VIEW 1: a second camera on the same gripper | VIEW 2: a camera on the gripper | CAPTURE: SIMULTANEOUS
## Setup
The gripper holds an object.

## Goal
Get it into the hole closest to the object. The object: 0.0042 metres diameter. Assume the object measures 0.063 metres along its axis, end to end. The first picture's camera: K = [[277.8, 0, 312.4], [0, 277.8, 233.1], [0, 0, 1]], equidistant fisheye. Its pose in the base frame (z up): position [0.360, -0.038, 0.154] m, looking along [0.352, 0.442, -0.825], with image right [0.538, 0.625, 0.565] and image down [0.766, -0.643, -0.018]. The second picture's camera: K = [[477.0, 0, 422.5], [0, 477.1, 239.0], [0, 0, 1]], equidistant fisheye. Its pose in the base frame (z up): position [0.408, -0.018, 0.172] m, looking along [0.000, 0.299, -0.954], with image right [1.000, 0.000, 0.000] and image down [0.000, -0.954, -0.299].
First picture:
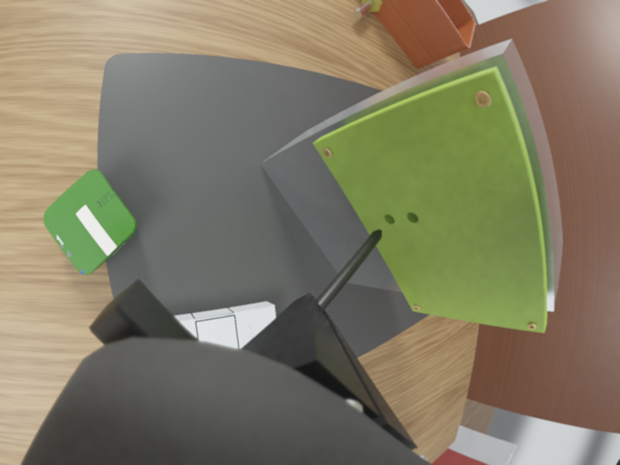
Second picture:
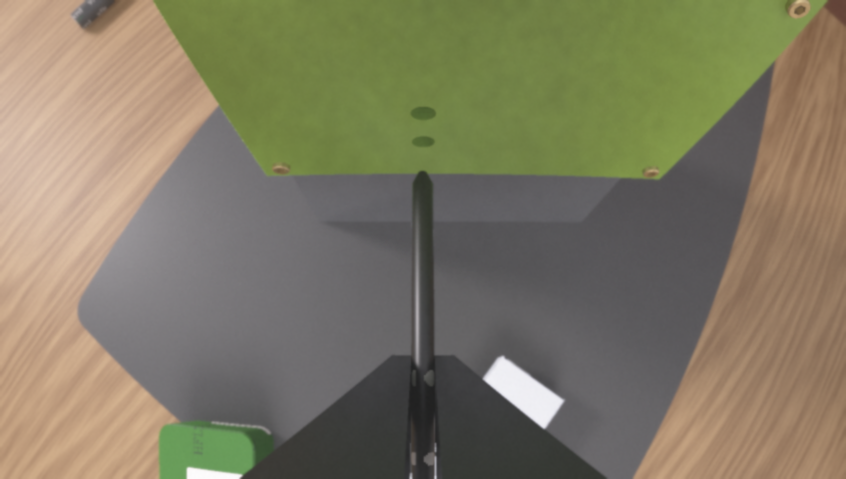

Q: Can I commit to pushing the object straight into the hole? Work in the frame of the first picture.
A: Yes. It's lined up and straight, so guide it straight in.
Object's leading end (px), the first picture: (380,230)
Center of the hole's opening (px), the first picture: (389,219)
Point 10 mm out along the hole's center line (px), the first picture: (376,236)
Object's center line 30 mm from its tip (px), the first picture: (332,290)
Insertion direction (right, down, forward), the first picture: [0.63, -0.64, 0.44]
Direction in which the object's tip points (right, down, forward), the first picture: [0.63, -0.64, 0.44]
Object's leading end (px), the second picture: (422,172)
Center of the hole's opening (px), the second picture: (423,141)
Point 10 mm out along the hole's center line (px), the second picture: (423,186)
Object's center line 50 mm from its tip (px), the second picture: (423,433)
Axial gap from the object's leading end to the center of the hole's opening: 7.1 mm
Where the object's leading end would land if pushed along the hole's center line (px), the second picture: (422,141)
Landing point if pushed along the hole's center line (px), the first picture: (389,219)
